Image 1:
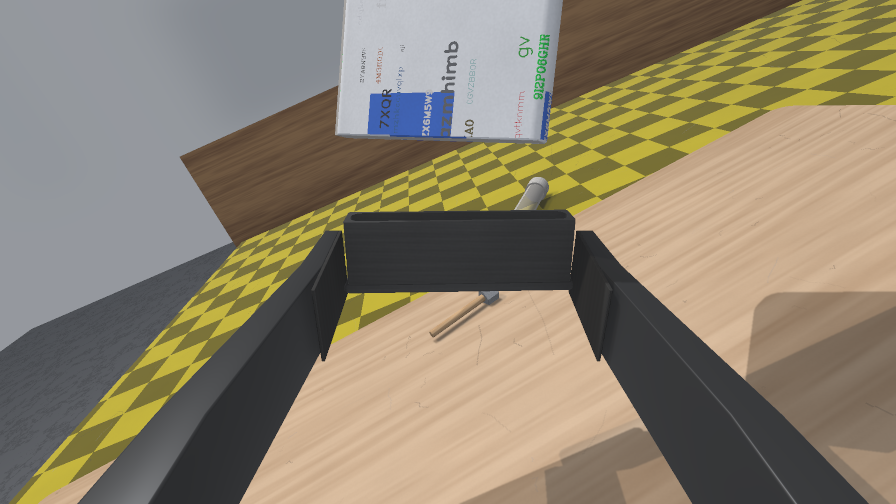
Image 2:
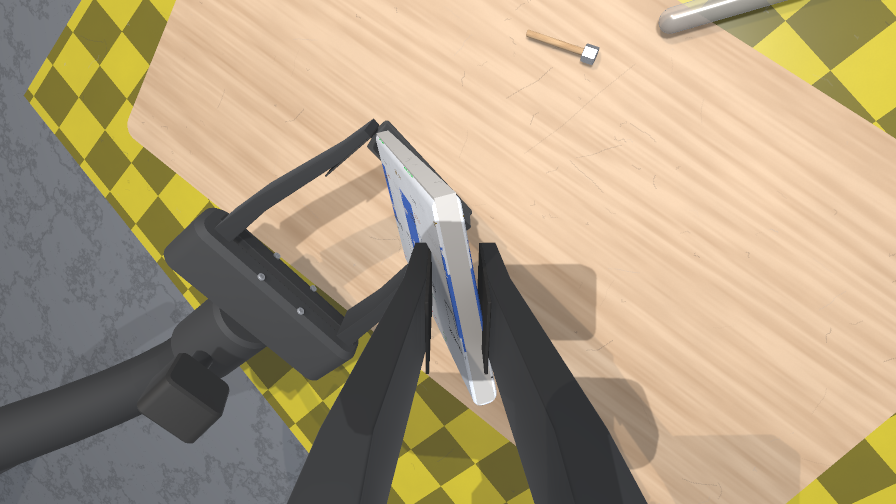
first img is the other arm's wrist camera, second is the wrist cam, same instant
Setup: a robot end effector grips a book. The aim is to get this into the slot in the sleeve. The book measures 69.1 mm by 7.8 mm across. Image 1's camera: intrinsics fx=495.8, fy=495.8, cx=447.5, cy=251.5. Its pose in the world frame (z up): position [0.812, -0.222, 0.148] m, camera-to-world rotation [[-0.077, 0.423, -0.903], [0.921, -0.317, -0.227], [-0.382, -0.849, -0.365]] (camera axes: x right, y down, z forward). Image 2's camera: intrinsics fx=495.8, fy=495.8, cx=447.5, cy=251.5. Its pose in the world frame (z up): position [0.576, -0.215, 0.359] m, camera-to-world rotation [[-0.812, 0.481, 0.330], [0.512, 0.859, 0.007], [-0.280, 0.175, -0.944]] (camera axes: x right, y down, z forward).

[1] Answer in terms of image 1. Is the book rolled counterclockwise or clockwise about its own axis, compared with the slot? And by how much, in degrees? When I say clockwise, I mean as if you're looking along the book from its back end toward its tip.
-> Clockwise, 31°
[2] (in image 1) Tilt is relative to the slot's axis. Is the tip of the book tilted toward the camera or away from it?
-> toward
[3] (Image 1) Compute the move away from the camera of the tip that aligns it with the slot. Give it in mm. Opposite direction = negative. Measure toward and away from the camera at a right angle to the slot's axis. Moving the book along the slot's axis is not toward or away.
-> +5.7
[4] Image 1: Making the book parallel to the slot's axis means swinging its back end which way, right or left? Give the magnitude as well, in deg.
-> Left, 6°
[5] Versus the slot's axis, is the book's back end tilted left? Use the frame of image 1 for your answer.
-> No
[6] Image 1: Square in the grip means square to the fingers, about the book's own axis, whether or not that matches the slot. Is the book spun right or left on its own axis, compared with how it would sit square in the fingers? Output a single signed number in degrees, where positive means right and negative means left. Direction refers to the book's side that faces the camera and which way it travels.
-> +11
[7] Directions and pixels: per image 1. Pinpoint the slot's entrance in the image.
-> (459, 215)
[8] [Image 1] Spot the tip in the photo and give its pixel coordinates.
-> (431, 139)
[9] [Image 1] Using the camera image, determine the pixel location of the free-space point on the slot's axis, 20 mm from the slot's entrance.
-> (459, 153)
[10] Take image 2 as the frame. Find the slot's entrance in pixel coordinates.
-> (420, 188)
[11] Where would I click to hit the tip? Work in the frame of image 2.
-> (398, 199)
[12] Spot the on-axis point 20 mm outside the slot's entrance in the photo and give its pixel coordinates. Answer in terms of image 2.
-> (418, 201)
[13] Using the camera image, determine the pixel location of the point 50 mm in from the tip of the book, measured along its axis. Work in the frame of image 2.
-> (417, 230)
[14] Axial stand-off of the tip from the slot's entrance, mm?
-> 25.3 mm
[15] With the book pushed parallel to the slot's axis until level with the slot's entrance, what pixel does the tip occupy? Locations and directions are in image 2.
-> (403, 183)
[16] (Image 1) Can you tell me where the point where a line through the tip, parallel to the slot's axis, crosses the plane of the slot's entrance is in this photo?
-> (433, 221)
